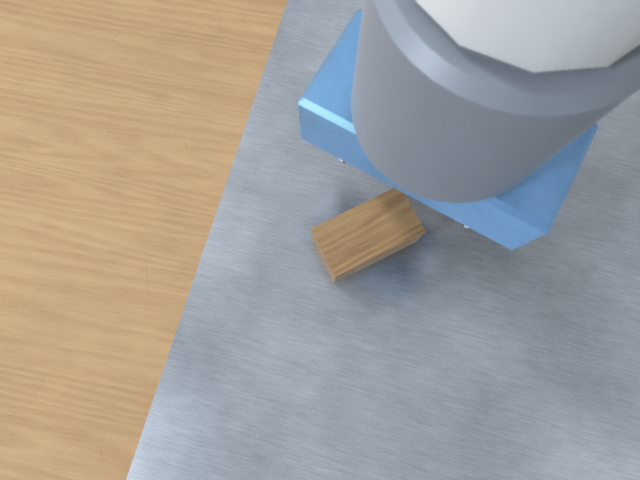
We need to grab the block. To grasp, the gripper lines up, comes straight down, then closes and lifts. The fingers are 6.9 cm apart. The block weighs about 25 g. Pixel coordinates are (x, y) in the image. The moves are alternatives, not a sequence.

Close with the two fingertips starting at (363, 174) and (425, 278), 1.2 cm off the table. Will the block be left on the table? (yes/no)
no

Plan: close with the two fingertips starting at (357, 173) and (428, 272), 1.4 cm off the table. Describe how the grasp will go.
It's held firmly, and lifts cleanly.

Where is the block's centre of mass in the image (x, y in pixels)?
(365, 235)

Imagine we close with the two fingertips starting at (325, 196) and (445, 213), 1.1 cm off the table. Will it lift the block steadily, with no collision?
No

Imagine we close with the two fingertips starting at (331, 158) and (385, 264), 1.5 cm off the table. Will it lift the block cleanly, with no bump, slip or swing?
Yes.

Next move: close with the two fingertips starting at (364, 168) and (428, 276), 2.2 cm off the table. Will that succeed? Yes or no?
Yes

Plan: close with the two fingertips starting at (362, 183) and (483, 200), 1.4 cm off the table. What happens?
A finger catches its edge, and pushes it aside.

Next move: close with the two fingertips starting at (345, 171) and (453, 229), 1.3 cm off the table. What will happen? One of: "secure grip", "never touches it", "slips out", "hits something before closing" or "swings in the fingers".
slips out

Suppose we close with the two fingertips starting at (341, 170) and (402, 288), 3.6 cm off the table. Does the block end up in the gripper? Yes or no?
No

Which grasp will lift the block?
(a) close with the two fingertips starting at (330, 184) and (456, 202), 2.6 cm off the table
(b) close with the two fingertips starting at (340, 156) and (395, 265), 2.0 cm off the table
(b)
